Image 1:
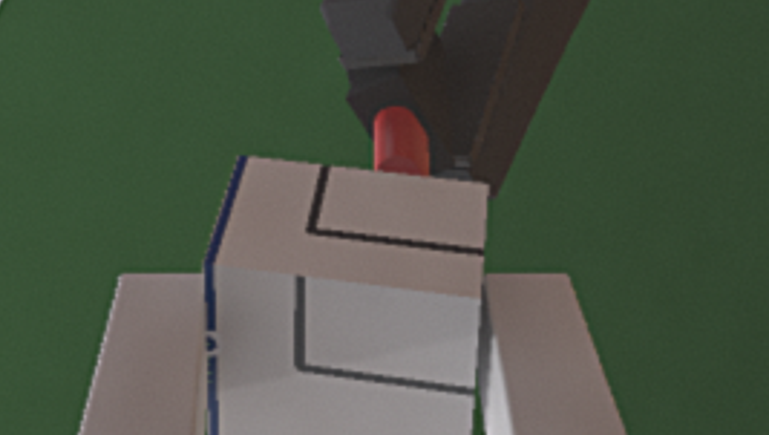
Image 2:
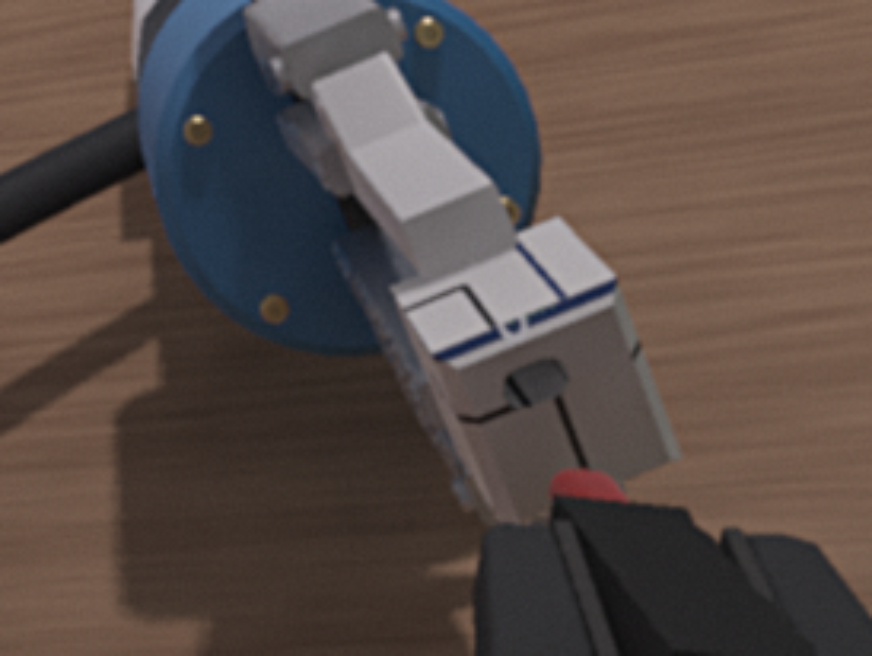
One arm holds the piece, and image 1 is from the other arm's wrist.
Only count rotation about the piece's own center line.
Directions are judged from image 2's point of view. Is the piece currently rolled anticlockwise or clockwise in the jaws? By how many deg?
6° clockwise

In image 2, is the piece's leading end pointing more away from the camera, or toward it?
Away
